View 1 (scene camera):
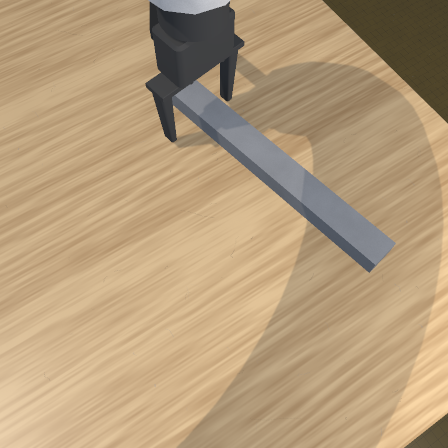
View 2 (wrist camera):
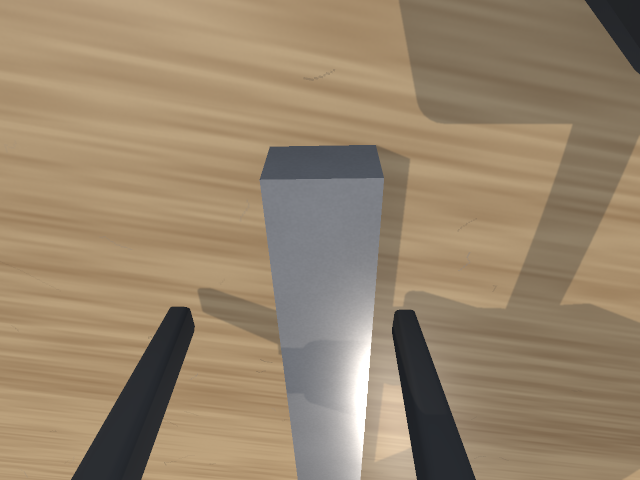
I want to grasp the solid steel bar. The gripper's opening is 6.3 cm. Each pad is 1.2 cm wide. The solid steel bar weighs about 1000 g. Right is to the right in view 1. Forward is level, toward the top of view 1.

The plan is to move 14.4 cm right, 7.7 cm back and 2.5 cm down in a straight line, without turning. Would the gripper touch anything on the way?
Yes.
